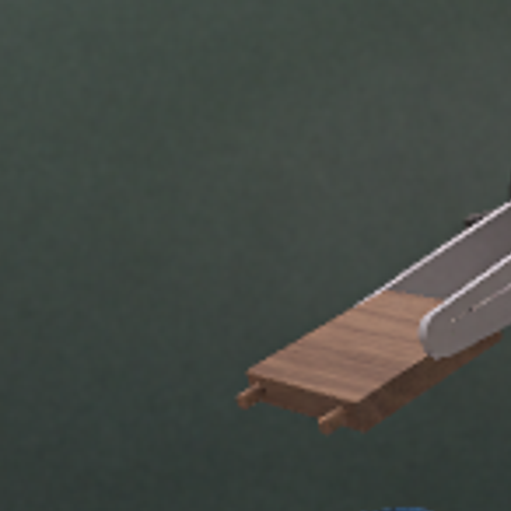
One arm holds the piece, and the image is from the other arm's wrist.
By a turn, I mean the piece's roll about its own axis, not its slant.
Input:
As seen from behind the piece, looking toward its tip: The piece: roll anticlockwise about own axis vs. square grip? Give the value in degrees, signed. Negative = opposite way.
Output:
15.2
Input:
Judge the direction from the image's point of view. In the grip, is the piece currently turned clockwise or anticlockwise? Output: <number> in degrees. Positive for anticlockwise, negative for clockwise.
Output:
-15.2
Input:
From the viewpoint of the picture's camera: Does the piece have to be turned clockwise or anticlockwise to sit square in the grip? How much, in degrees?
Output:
anticlockwise, 15.2°
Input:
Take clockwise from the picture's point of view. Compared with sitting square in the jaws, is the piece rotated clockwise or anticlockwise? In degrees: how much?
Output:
clockwise, 15.2°
